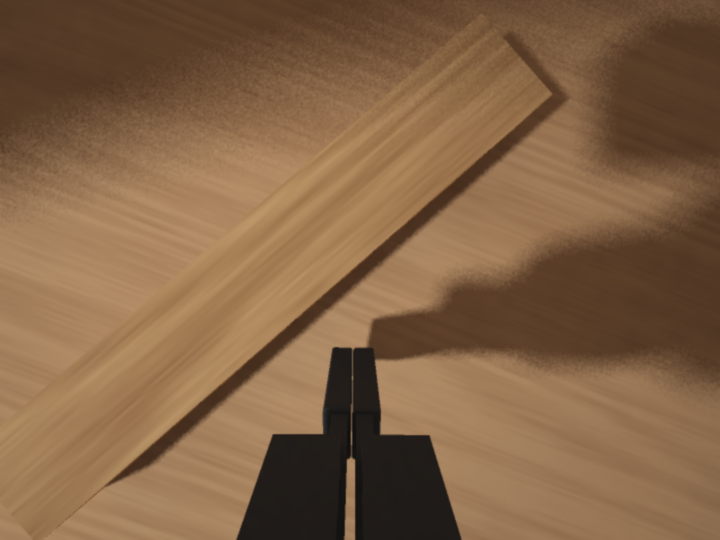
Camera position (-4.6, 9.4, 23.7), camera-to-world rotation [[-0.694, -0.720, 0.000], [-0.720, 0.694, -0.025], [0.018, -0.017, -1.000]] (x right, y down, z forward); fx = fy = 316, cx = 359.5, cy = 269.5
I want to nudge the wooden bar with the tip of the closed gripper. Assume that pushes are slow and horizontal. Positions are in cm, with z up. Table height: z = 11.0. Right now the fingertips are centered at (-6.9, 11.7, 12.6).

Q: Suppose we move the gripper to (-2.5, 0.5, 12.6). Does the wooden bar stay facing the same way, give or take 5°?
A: No.

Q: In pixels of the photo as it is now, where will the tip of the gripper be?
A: (493, 60)

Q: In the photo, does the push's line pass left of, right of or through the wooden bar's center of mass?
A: Right of it

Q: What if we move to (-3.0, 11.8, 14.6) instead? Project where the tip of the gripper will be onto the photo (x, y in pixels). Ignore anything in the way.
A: (257, 293)

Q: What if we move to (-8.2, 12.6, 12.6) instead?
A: (362, 412)

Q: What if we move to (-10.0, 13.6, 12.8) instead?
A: (377, 473)

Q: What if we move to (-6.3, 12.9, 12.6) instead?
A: (317, 379)
